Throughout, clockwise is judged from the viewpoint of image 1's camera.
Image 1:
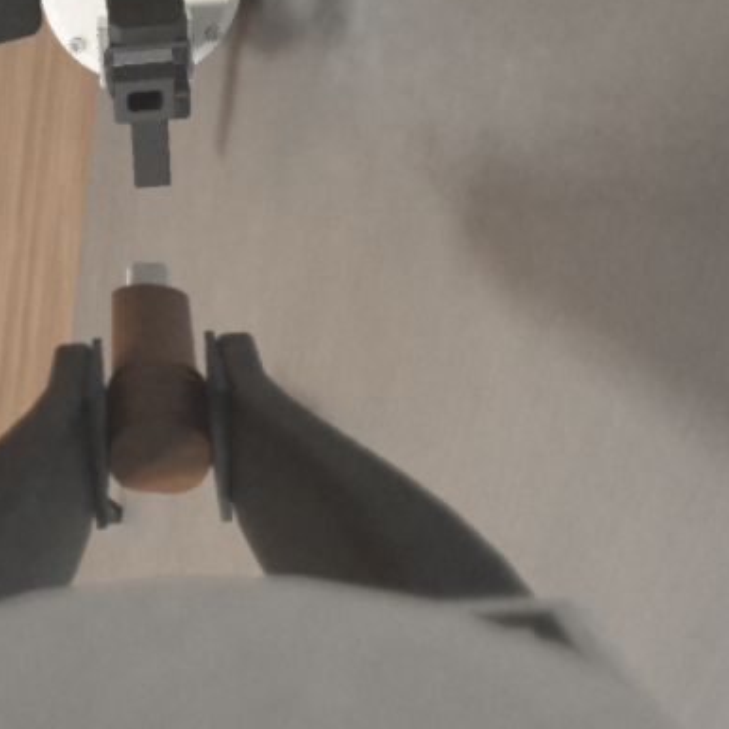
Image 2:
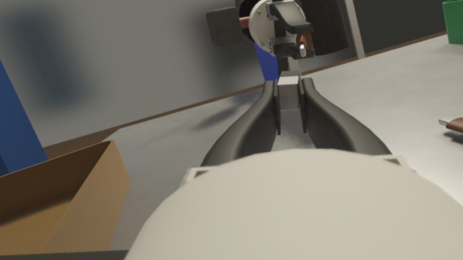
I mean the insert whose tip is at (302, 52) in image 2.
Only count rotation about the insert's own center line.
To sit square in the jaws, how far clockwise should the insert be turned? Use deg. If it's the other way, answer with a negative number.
-9
